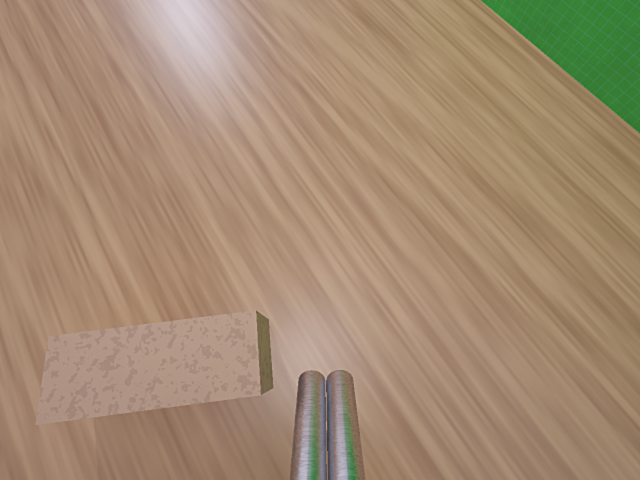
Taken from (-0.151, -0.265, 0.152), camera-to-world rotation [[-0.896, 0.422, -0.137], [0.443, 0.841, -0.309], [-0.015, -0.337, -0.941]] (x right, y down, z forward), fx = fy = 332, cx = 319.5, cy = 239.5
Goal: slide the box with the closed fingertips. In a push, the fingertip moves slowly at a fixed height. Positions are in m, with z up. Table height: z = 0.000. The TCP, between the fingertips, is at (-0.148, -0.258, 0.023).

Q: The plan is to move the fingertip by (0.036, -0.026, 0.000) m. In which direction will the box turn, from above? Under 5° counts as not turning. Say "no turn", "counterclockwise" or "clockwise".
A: no turn
